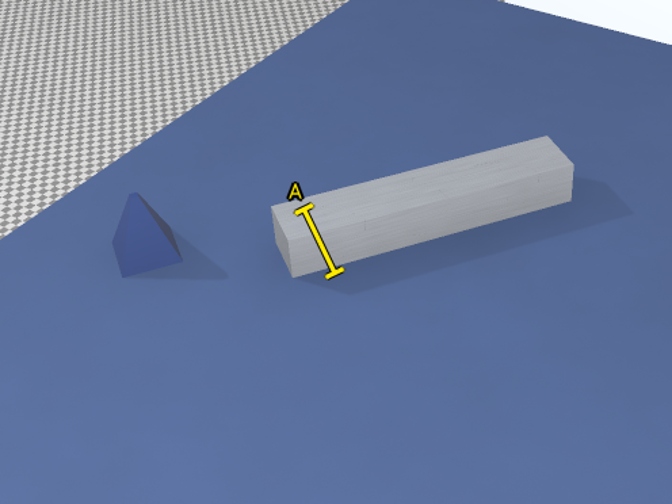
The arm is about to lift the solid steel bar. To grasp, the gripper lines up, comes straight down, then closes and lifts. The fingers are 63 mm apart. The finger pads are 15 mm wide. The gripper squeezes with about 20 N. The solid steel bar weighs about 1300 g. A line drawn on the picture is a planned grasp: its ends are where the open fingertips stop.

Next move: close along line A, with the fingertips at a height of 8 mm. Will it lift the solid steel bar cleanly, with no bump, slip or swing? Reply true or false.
false
